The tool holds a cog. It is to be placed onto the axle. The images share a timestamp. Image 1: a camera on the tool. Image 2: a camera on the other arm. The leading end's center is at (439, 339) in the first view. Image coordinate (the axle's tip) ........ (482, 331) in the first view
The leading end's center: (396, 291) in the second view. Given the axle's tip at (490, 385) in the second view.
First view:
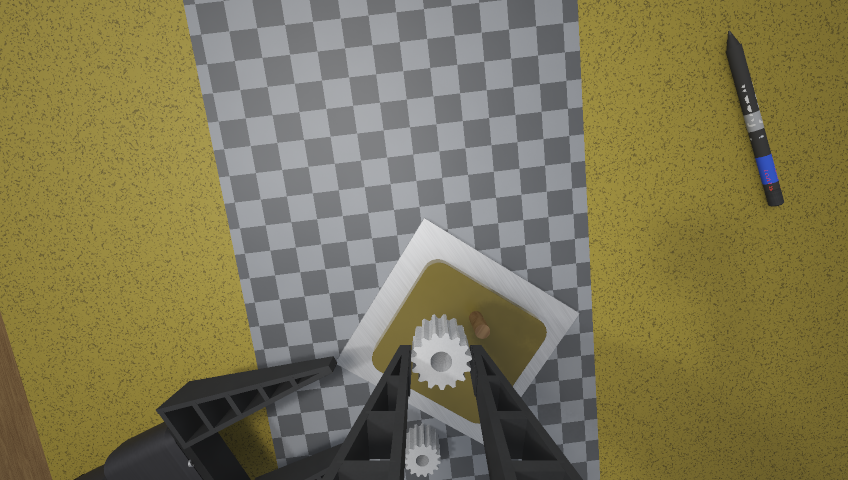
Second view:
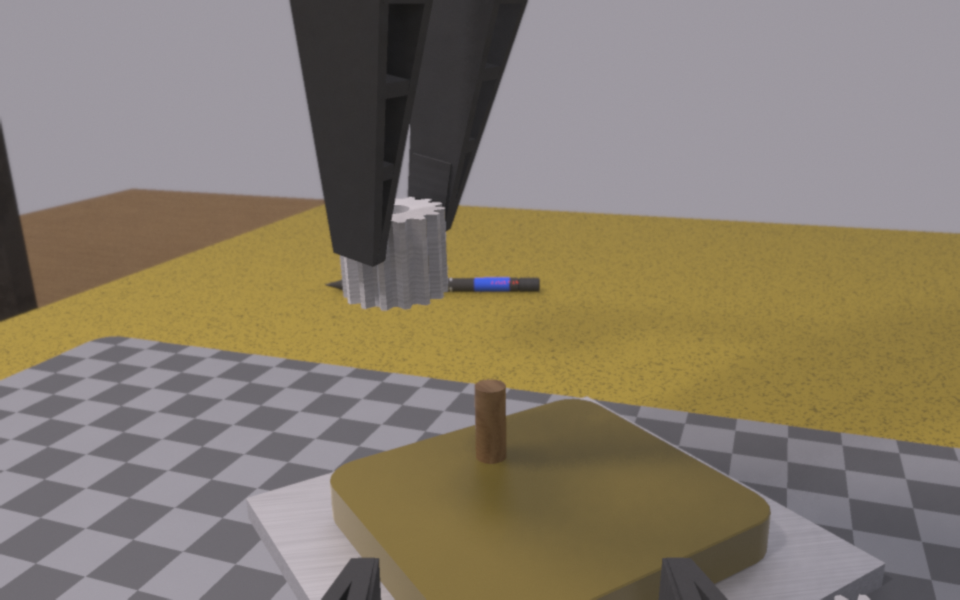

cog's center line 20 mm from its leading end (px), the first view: (441, 358)
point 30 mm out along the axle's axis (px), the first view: (493, 353)
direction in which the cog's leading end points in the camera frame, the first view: [0.02, -0.15, 0.99]
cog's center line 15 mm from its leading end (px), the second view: (392, 239)
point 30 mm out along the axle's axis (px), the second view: (488, 296)
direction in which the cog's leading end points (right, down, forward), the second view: [0.03, 0.94, 0.35]
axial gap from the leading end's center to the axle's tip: 39 mm
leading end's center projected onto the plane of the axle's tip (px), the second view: (403, 418)
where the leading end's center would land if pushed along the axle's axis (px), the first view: (435, 313)
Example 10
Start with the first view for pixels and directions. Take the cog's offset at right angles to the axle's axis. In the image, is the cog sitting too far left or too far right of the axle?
Left
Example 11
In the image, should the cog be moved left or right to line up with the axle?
Right
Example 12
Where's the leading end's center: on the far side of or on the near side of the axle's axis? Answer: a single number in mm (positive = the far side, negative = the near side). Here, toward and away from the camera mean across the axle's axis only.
-22
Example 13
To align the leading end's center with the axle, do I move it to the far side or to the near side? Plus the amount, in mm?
far side, 22 mm
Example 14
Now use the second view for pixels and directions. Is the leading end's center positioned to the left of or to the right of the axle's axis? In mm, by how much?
left, 27 mm
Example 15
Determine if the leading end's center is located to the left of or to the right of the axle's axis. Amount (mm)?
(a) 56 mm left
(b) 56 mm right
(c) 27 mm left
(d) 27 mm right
c
